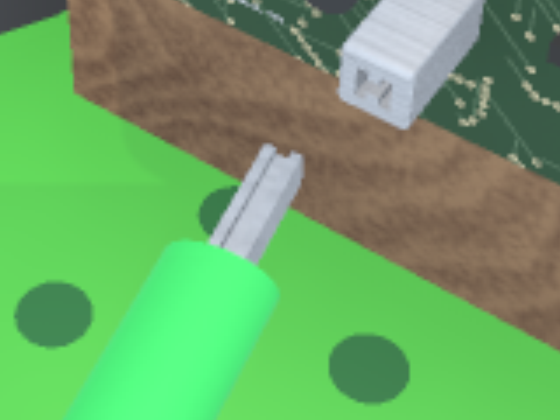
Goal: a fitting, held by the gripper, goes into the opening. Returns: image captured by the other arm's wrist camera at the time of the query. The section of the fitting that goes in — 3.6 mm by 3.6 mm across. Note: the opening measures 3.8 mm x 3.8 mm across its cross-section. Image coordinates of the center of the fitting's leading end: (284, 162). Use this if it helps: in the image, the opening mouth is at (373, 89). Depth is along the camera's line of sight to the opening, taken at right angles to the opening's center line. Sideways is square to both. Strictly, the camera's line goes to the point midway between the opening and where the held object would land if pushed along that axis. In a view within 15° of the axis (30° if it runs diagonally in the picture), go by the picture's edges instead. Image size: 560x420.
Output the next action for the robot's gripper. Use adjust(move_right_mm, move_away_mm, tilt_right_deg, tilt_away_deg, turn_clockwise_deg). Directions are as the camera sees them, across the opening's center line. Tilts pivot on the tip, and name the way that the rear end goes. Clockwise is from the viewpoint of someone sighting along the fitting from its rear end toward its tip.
adjust(2.0, -0.8, -8, 3, 3)
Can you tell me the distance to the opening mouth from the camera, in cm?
15.5 cm
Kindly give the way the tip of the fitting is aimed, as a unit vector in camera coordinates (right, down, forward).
[0.45, -0.61, 0.65]
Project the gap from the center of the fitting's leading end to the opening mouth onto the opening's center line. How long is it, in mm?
12 mm
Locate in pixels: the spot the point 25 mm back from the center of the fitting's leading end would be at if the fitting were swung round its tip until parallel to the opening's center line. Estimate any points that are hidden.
(118, 360)
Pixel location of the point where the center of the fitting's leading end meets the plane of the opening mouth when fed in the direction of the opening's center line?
(353, 79)
